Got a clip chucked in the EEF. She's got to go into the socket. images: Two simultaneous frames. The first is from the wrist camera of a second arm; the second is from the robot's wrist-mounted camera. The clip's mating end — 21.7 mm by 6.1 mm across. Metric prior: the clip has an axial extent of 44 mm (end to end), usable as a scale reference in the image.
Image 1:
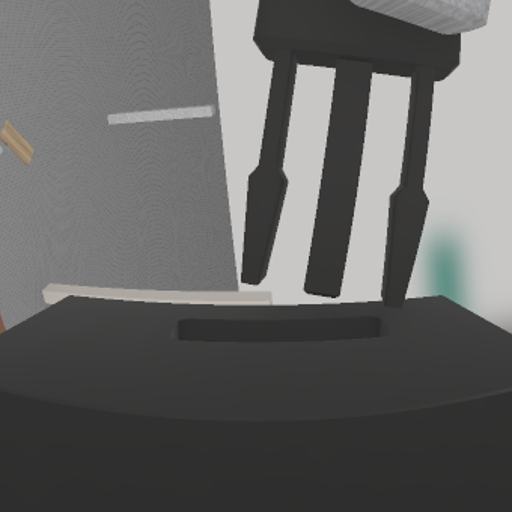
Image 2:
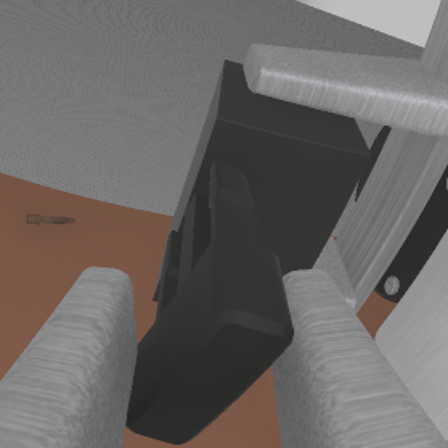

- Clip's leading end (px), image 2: (205, 206)
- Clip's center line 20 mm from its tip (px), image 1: (347, 130)
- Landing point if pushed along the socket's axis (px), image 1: (321, 310)
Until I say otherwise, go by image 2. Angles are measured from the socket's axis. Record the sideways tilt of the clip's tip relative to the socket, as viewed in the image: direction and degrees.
Left, 4°
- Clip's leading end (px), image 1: (322, 291)
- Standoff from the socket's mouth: 0.25 cm
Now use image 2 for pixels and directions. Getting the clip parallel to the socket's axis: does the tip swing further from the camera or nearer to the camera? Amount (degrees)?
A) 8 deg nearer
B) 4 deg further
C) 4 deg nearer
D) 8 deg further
A
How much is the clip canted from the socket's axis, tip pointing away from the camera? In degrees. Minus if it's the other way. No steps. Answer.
+8
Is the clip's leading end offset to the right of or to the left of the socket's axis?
Left
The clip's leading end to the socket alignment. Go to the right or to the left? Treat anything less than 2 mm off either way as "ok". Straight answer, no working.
Right
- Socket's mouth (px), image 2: (235, 228)
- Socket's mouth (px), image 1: (281, 330)
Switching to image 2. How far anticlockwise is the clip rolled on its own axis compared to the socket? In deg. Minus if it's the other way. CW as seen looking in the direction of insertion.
-11
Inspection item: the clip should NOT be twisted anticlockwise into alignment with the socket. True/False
False
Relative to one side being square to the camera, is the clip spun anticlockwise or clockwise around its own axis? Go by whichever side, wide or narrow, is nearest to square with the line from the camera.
Clockwise
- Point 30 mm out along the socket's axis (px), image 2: (227, 348)
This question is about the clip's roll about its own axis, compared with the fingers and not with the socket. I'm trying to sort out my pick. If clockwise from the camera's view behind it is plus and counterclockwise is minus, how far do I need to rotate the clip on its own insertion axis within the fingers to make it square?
-27°
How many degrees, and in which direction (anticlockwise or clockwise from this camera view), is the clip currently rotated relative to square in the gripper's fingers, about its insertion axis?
27°, clockwise
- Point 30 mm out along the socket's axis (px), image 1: (281, 52)
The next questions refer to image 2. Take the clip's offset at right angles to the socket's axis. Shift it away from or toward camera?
Away
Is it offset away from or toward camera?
Toward
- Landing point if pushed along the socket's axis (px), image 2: (206, 199)
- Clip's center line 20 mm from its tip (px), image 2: (204, 270)
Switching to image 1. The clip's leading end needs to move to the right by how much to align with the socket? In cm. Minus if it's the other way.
-0.46
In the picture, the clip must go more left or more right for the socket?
More left
